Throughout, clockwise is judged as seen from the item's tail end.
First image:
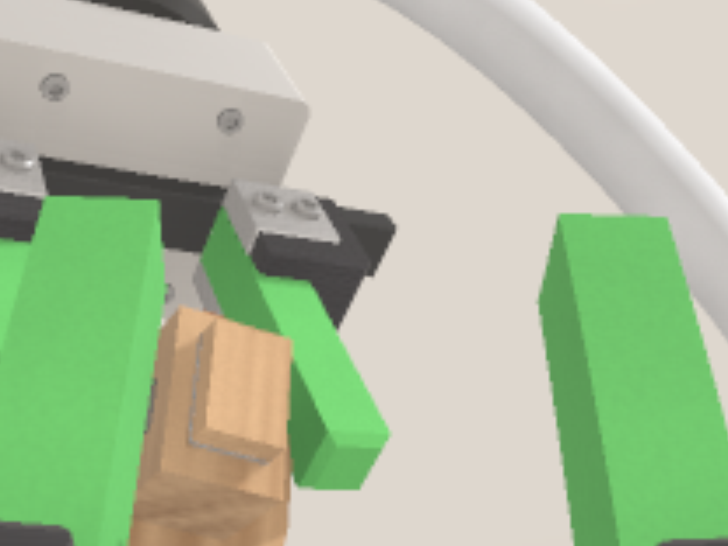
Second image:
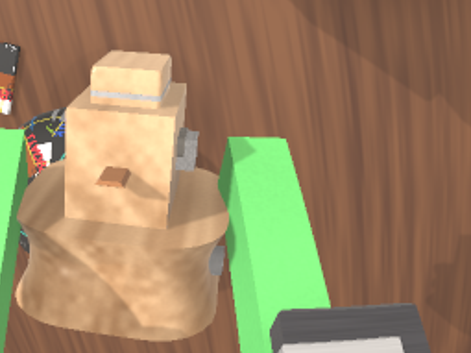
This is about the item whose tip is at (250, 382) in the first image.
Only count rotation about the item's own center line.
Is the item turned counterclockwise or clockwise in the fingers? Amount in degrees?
Counterclockwise, 12°

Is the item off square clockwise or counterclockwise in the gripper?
Counterclockwise
